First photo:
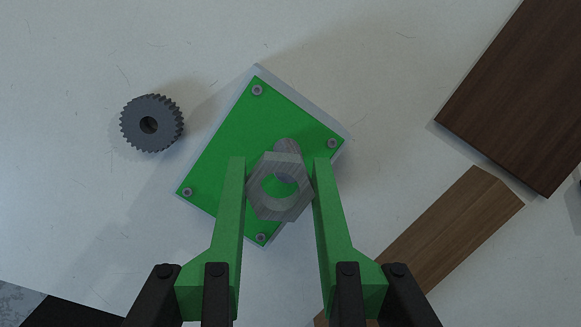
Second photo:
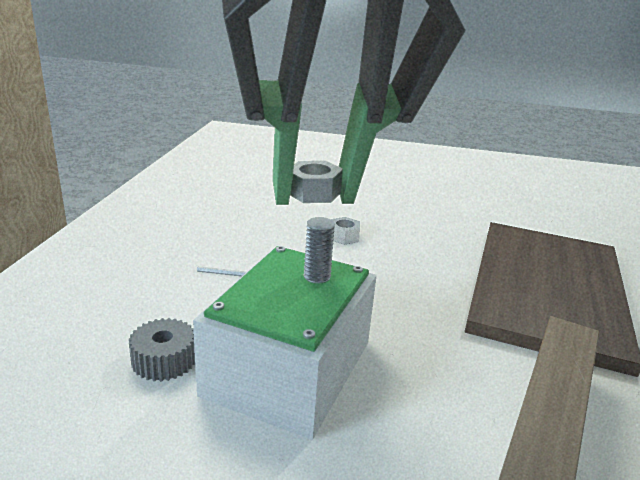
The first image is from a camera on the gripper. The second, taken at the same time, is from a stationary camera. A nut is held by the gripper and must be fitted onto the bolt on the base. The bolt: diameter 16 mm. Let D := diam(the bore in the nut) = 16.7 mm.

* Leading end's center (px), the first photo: (279,180)
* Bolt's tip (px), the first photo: (288,168)
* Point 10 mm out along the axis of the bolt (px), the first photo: (289,175)
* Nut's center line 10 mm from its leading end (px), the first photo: (279,188)
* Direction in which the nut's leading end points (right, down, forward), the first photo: [-0.01, -0.29, 0.96]
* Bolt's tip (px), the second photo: (320,222)
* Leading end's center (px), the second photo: (314,193)
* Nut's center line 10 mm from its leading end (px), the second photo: (314,175)
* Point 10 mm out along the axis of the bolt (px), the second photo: (322,205)
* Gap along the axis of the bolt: 17.3 mm
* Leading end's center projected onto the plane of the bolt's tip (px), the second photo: (312,222)
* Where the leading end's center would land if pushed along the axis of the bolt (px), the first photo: (279,168)

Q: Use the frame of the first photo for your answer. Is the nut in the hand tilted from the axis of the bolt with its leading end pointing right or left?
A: Right

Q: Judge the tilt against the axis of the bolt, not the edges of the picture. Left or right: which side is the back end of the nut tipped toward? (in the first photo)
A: Left

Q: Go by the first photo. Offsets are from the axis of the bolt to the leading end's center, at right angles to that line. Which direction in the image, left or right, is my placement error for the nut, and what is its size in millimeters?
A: Left, 4.7 mm

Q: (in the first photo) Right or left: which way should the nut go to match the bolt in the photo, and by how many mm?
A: Right, 4.7 mm
